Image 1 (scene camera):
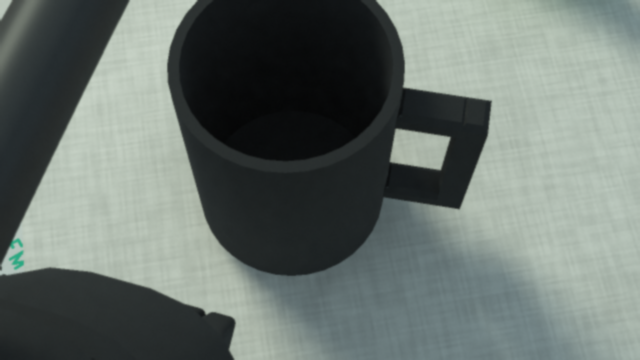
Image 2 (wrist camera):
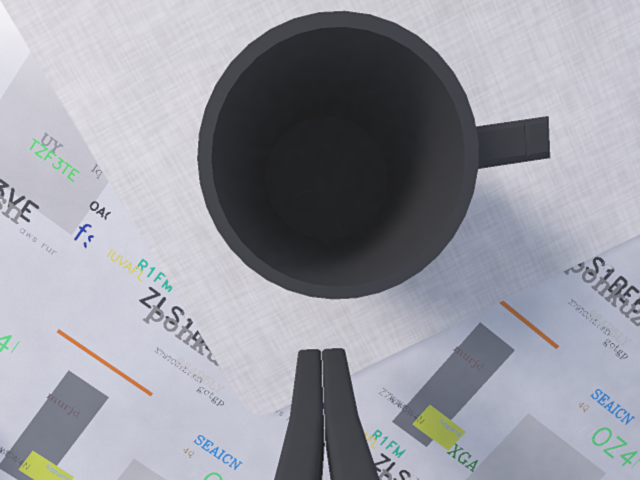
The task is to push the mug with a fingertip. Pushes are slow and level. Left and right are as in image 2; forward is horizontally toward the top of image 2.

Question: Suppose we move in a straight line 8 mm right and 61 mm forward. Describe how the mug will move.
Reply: It slides along with almost no turn.

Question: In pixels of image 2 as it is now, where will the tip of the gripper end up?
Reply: (342, 218)
